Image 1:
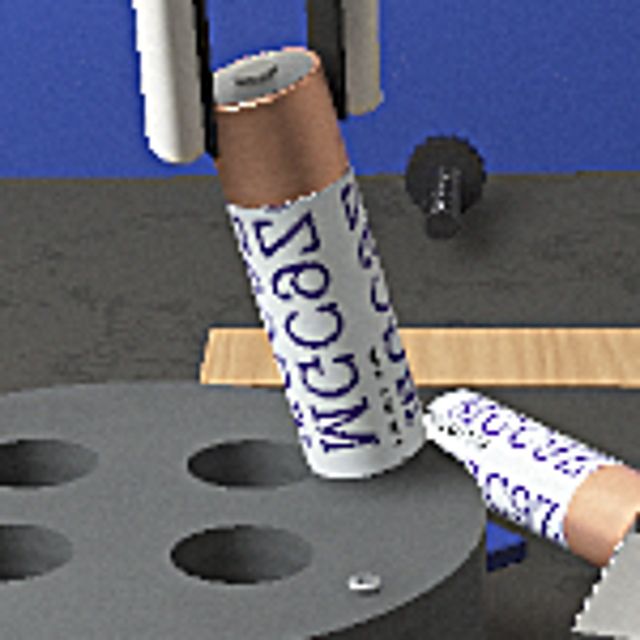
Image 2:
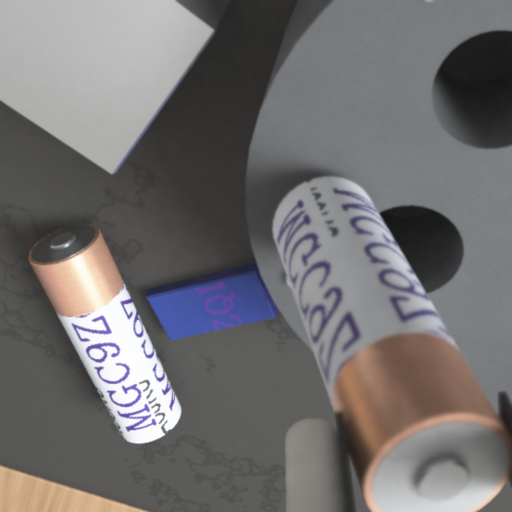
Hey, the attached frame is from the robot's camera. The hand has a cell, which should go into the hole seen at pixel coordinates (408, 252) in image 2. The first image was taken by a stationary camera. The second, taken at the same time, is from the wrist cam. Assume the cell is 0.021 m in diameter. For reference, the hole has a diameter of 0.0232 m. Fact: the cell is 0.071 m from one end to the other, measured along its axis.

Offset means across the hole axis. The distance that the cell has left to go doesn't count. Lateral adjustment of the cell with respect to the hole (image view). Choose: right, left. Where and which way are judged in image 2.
Right
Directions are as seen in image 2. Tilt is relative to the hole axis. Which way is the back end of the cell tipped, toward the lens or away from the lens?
Toward the lens
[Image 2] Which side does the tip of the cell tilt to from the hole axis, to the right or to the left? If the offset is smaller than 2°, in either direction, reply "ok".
Left
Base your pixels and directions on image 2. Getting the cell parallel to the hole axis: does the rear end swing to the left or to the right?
Left
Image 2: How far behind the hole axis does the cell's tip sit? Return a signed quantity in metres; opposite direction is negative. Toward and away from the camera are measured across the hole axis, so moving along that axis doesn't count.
-0.0090
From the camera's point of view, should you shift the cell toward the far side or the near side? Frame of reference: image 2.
The far side
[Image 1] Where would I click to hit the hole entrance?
[253, 464]
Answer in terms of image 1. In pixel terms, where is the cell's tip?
[367, 446]
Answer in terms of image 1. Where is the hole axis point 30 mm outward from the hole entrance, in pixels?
[250, 299]
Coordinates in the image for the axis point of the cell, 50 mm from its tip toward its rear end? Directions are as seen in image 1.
[289, 188]
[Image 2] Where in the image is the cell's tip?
[323, 223]
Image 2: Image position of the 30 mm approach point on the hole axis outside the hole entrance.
[410, 344]
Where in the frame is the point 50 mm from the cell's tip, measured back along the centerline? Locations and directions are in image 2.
[396, 380]
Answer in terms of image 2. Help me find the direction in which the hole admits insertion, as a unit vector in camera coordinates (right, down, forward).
[0.09, -0.58, 0.81]
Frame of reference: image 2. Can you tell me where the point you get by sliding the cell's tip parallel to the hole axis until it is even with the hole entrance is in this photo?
[324, 212]
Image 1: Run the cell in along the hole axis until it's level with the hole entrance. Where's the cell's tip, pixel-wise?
[367, 469]
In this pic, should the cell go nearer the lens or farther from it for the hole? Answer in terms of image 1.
Farther
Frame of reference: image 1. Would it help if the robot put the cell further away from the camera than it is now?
Yes
